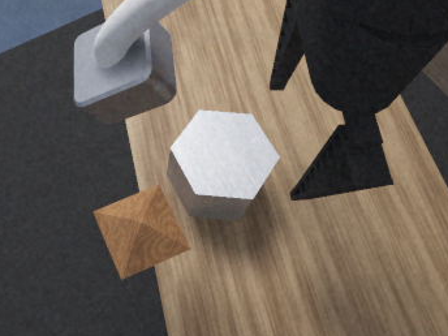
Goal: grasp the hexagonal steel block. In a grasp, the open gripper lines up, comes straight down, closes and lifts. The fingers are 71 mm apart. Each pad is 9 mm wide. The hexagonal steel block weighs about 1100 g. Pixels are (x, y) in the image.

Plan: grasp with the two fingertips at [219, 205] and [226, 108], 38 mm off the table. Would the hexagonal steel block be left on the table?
No
